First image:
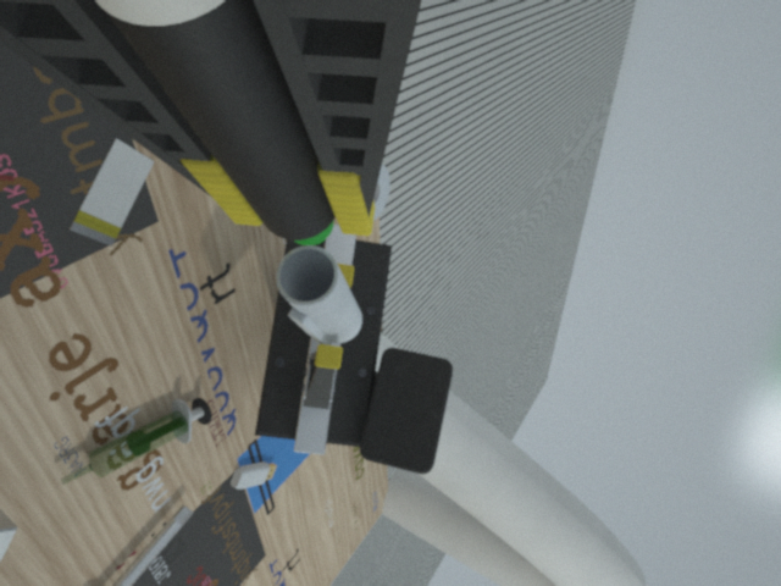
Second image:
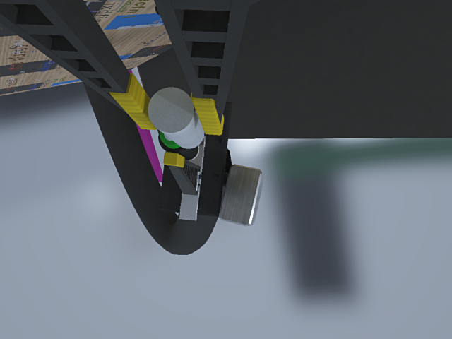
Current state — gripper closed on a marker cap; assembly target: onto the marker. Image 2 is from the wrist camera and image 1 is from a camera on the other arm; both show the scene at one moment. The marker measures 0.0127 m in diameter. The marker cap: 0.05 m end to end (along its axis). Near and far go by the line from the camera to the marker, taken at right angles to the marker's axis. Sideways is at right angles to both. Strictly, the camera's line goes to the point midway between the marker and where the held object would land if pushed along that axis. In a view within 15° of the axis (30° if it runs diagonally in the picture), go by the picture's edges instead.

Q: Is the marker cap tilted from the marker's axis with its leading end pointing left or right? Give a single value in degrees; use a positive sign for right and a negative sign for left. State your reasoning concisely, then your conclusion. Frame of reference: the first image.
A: Leading end at (307, 274)
50 mm back along its center line: (339, 320)
If it were straight, that would be at (339, 320)
The difference has a component of 0.0 px left
At about 2.98 px/mm, that's 0.0 / 2.98 = 0.0 mm
Its rear end leans asin(0.0 / 50) = 0° that way
Final answer: 0

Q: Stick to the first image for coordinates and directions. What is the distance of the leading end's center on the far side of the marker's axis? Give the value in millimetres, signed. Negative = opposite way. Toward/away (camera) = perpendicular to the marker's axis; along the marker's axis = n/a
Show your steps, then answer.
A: The first image: leading end at (307, 274), marker at (316, 234)
The second image: leading end at (188, 133), marker at (167, 132)
Let g be the gap along the axis, d the offset away from the first image's camera, and s the offset to the right in the first image
s ≈ -7.1 mm
In the first image it looks 7.7 mm out along the axis: 0.42 g - 0.9 d - 0.06 s = 7.7
In the second image it looks -8.2 mm out along the axis: 0.24 g + 0.97 d + 0.07 s = -8.2
Solving: g = 0.2 mm, d = -8.0 mm
Final answer: -8.0

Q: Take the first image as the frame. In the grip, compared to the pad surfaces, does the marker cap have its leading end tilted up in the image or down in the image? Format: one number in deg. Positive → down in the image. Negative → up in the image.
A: -6
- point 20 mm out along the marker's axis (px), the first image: (330, 261)
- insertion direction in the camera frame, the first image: [-0.06, -0.27, -0.96]
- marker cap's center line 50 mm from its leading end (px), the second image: (171, 110)
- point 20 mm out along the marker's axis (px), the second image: (159, 124)
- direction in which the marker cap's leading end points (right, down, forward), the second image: [0.00, 0.04, 1.00]
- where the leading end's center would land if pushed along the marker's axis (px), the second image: (188, 133)
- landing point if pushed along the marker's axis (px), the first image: (307, 274)

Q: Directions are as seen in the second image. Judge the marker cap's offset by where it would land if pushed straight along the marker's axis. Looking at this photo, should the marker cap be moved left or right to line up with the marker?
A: It should be moved left.
